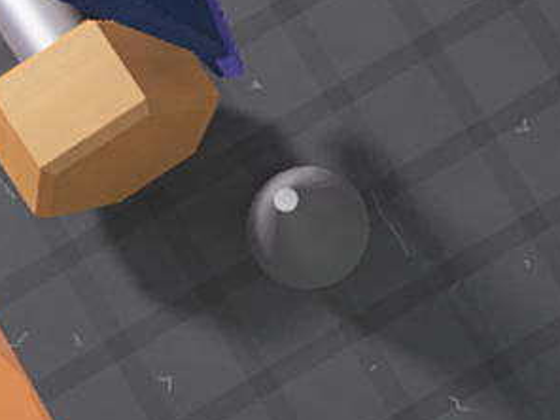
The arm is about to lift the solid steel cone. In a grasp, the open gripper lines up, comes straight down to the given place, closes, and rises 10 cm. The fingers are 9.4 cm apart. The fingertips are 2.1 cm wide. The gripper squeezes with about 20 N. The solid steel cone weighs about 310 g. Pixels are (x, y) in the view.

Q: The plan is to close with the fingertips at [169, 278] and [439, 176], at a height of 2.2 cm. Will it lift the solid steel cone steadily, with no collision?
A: Yes
